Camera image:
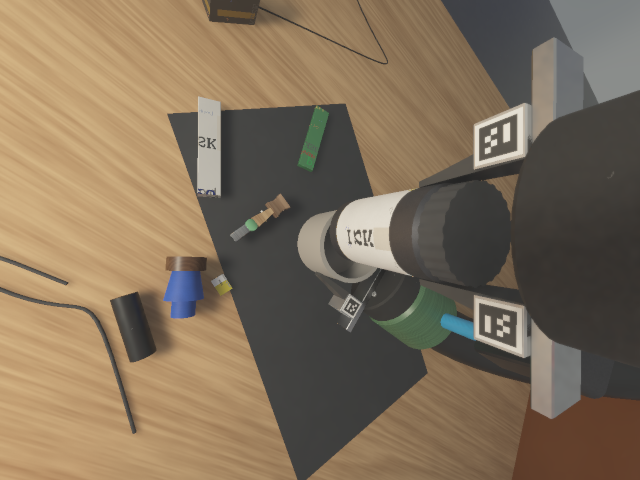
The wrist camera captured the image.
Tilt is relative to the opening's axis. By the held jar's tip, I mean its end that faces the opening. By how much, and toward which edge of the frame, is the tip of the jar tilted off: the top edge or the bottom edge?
2° toward the top edge
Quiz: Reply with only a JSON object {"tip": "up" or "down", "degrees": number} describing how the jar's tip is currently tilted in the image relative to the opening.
{"tip": "up", "degrees": 2}
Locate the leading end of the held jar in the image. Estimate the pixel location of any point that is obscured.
[355, 231]
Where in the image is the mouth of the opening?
[354, 245]
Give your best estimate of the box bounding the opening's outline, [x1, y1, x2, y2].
[324, 211, 380, 278]
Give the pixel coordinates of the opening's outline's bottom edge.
[353, 278]
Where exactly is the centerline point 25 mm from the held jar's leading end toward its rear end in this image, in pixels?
[375, 231]
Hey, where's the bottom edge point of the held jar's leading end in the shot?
[354, 258]
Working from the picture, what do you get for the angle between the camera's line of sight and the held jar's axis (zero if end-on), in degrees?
32°
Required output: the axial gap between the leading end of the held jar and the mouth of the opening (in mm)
3 mm
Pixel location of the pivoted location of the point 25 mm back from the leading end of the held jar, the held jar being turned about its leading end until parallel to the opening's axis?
[375, 230]
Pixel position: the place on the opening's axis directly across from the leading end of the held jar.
[356, 245]
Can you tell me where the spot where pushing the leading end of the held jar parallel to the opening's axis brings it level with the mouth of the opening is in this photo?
[353, 231]
